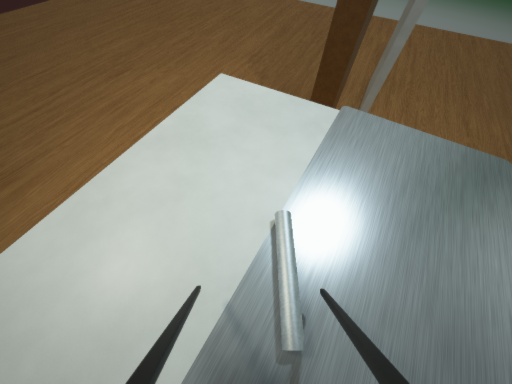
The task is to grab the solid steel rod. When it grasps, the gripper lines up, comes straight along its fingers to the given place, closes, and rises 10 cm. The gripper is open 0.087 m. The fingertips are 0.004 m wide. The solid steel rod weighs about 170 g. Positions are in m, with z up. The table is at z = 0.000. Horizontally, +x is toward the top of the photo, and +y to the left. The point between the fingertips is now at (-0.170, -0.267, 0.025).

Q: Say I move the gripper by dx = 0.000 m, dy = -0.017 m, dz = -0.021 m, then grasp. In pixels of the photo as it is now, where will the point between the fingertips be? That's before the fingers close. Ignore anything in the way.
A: (280, 294)

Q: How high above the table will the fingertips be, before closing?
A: 0.005 m

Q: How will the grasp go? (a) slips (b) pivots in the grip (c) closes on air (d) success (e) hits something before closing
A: d

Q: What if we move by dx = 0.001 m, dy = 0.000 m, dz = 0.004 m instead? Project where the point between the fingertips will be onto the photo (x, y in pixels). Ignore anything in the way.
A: (261, 286)
